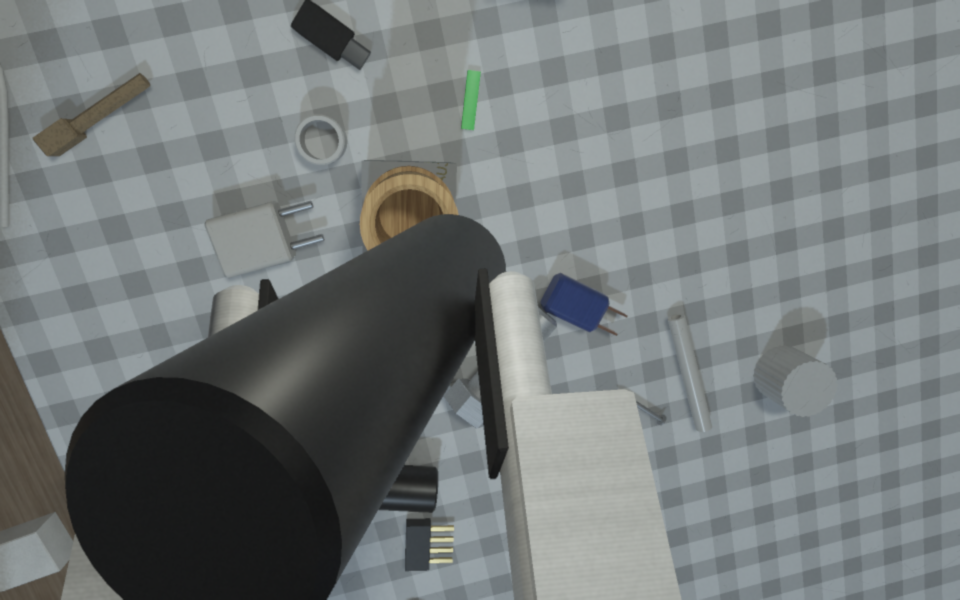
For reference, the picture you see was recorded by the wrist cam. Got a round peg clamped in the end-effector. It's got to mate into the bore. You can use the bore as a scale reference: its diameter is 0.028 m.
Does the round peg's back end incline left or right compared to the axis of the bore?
Left
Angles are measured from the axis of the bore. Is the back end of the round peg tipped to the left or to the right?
left
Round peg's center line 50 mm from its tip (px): (385, 334)
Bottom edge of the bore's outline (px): (411, 259)
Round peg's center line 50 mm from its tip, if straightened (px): (474, 323)
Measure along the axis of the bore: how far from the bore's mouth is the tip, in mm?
Hard to tell from nearly end-on: roughly 74 to 100 mm. A look from the side would help.
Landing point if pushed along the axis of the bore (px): (434, 225)
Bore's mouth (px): (410, 225)
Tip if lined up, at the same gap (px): (412, 268)
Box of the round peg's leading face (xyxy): [405, 219, 501, 315]
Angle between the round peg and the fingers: 48°
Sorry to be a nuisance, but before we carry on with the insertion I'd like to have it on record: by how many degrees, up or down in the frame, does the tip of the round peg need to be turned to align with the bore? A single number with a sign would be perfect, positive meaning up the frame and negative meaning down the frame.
-2°
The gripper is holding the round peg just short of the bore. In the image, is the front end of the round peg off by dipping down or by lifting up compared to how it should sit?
up
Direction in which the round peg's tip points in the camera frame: [0.19, -0.28, 0.94]
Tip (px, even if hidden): (452, 268)
